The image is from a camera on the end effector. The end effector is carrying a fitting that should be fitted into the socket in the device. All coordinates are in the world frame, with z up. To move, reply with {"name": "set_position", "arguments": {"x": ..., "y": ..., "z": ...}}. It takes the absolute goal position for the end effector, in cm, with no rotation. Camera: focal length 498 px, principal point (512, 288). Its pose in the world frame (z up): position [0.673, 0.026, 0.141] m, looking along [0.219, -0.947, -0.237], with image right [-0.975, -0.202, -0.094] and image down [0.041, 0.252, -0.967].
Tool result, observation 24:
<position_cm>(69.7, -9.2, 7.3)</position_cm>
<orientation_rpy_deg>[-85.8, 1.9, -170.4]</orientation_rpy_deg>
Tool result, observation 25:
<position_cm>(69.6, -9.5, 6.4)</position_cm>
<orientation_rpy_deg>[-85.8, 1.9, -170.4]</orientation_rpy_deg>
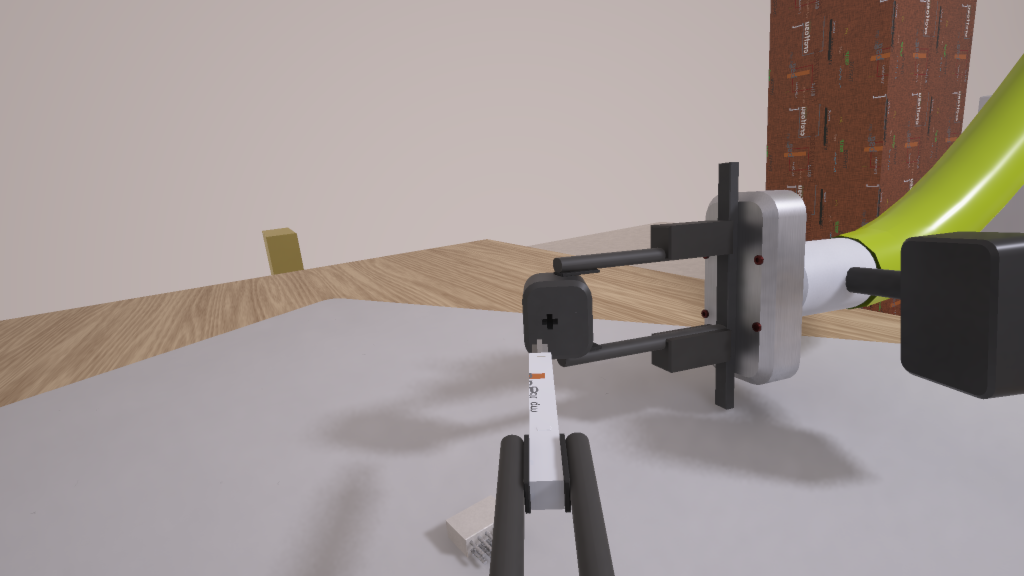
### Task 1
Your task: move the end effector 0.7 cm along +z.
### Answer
{"name": "set_position", "arguments": {"x": 69.6, "y": -9.5, "z": 7.1}}
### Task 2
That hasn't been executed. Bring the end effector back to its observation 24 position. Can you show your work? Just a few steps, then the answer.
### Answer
Now at (69.6, -9.5, 6.4)
Move by (0.1, 0.3, 0.9)
x: 69.6 + 0.1 = 69.7
y: -9.5 + 0.3 = -9.2
z: 6.4 + 0.9 = 7.3
So: {"name": "set_position", "arguments": {"x": 69.7, "y": -9.2, "z": 7.3}}
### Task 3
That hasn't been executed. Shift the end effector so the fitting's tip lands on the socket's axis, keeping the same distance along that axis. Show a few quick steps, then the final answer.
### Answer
Now at (69.6, -9.5, 6.4)
Move by (-0.5, -0.1, 0.7)
x: 69.6 - 0.5 = 69.1
y: -9.5 - 0.1 = -9.6
z: 6.4 + 0.7 = 7.1
So: {"name": "set_position", "arguments": {"x": 69.1, "y": -9.6, "z": 7.1}}
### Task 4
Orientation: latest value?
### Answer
[-85.8, 1.9, -170.4]
